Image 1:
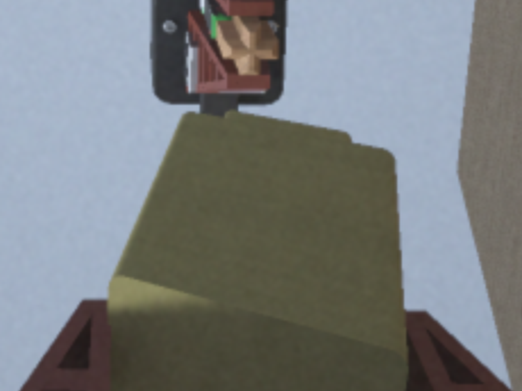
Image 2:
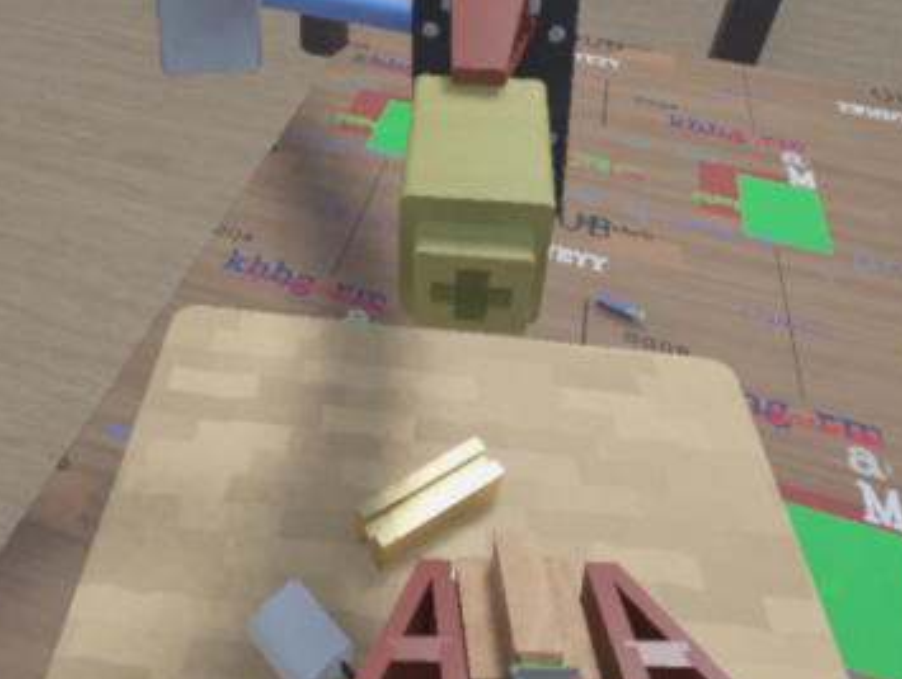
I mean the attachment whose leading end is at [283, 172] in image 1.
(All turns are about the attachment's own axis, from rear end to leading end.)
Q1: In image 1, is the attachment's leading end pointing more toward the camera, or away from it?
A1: away
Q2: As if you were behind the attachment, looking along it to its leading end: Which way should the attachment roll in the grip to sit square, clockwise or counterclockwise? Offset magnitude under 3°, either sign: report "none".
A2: none
